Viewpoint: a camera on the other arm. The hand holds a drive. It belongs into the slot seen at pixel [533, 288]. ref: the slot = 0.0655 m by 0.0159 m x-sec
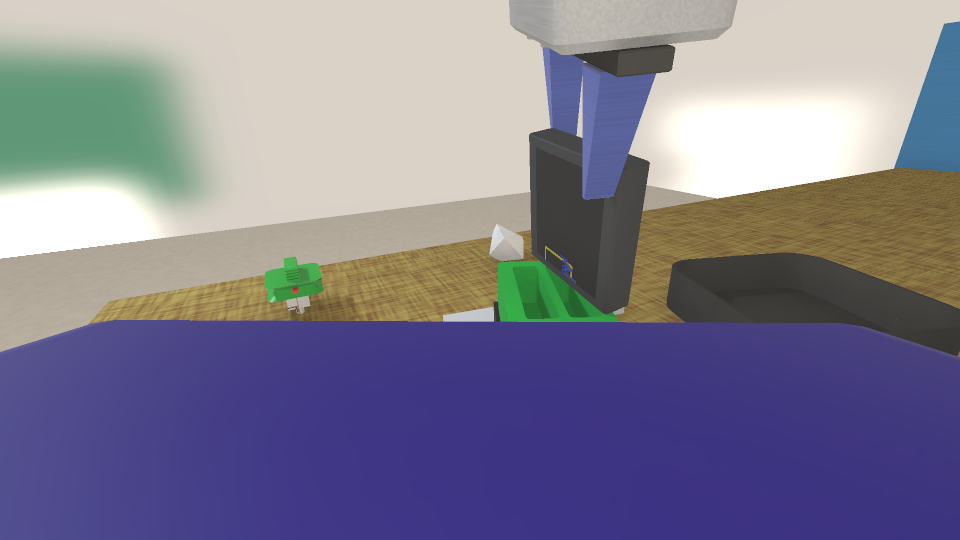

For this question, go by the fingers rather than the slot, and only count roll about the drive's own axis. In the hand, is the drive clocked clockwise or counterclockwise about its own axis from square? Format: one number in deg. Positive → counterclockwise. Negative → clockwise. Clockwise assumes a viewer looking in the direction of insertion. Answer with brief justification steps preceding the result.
Across its leading end, its midline runs from (564, 281) to (585, 272)
Square in the fingers, that would run from (561, 278) to (587, 275)
So it's rolled about 24° counterclockwise
Answer: +24

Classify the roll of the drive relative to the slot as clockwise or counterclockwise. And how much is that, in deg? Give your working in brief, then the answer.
Across its leading end, its midline runs from (564, 281) to (585, 272)
Matched to the slot, that would run from (561, 278) to (587, 275)
So it's rolled about 24° counterclockwise
Answer: 24° counterclockwise

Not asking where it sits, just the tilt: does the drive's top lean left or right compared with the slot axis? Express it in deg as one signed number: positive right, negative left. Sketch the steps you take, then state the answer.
Leading end at (574, 276)
50 mm back along its center line: (579, 188)
If it were straight, that would be at (581, 181)
The difference has a component of 2.4 px left
At about 2.18 px/mm, that's 2.4 / 2.18 = 1.1 mm
Its top leans asin(1.1 / 50) = 1° that way, so its leading end points right
Answer: -1

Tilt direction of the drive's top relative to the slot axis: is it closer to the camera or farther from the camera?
Closer

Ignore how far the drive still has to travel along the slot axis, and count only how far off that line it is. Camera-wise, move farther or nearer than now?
Nearer

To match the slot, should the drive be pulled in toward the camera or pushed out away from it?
Pulled in

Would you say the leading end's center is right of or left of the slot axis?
Right

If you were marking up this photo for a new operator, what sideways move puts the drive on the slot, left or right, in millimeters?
Left, 21.6 mm
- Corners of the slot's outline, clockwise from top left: (512, 266), (537, 265), (560, 318), (526, 319)
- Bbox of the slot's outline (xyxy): [512, 265, 560, 319]
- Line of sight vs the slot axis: 65°
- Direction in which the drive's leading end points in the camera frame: [0.09, 0.83, 0.55]
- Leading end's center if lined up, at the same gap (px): (533, 278)
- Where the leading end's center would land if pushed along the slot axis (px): (574, 287)
